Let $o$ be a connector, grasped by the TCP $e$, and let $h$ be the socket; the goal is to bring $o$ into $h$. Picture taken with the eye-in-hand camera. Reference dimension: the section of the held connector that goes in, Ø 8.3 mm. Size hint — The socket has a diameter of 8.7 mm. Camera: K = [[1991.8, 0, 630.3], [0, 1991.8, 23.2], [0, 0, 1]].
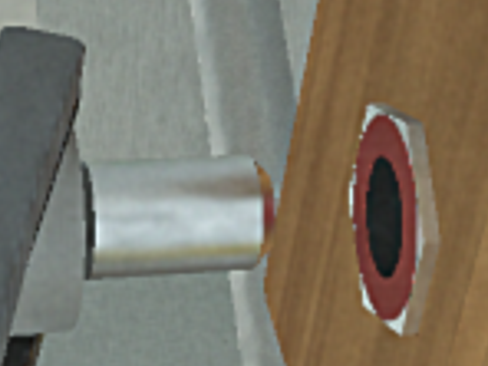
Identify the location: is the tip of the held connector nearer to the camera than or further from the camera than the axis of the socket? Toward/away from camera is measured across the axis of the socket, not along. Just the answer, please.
further

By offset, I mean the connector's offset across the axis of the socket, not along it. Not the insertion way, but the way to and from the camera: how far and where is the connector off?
7.5 mm too far from the camera

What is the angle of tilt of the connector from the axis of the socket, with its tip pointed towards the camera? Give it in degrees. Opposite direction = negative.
0

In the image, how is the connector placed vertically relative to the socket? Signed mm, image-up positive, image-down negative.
+0.9 mm

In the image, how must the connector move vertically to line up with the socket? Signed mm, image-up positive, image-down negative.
-0.9 mm
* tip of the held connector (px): (265, 211)
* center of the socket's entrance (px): (384, 217)
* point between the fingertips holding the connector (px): (29, 177)
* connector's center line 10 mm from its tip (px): (124, 218)
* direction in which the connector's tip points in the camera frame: [0.91, -0.01, 0.42]
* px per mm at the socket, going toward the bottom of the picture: 14.3
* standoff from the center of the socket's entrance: 6.6 mm
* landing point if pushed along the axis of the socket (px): (352, 206)
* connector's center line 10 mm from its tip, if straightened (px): (124, 218)
